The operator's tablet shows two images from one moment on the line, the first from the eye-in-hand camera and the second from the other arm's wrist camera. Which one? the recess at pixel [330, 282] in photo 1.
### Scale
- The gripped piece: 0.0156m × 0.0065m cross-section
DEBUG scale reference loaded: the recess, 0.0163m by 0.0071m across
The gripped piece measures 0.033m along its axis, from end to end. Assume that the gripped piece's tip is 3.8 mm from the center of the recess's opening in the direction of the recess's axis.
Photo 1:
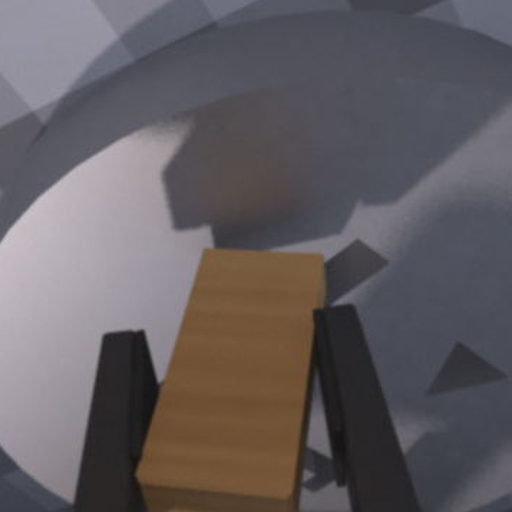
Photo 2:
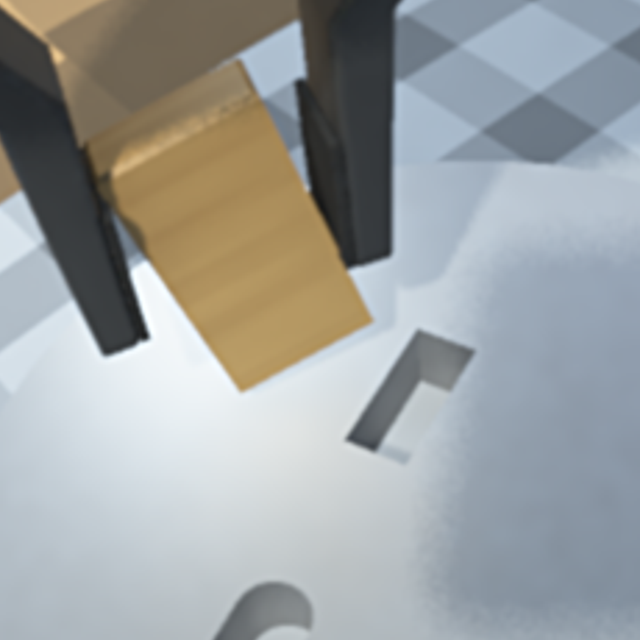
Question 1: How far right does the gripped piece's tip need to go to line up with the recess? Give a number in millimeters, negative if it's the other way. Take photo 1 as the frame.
8.3

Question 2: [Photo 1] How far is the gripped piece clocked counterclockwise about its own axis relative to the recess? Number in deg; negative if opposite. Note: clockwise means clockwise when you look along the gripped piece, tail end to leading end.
-40

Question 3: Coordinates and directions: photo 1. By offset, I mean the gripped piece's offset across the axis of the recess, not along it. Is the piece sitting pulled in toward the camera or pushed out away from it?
Pulled in toward the camera, 9.3 mm.

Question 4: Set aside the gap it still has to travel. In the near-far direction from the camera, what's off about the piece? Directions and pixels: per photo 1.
It's too near the camera.

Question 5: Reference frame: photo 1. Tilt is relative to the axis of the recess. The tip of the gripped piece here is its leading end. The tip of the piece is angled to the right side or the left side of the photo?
It is angled to the right side.

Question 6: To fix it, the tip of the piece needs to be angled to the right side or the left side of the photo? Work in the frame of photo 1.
It needs to be angled to the left side.

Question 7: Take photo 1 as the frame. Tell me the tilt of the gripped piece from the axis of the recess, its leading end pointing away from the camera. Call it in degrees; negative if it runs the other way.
3

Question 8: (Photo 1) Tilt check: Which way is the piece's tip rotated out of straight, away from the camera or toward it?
The tip is rotated 3° away from the camera.
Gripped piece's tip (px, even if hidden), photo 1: (265, 266)
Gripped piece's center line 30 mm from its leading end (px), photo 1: (221, 475)
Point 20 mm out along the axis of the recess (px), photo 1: (356, 404)
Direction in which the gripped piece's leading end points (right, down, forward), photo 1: [0.17, -0.57, 0.81]
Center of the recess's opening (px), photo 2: (411, 394)
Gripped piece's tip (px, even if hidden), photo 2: (299, 339)
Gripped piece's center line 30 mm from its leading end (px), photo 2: (182, 143)
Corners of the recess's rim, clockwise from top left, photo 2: (417, 328), (476, 350), (405, 465), (343, 440)
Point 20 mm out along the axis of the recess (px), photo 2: (401, 262)
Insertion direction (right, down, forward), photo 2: [-0.08, 0.59, 0.81]
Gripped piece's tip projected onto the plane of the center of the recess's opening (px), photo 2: (303, 362)
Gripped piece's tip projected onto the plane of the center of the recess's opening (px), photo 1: (262, 245)
